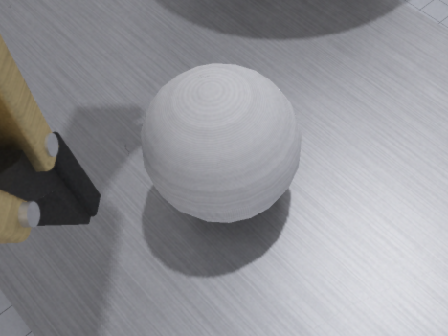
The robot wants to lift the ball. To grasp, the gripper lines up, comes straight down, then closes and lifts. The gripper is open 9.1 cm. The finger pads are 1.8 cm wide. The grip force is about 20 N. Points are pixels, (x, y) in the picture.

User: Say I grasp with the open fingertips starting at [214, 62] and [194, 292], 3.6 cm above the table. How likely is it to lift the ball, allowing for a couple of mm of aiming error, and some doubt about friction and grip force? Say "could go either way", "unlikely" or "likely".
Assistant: could go either way
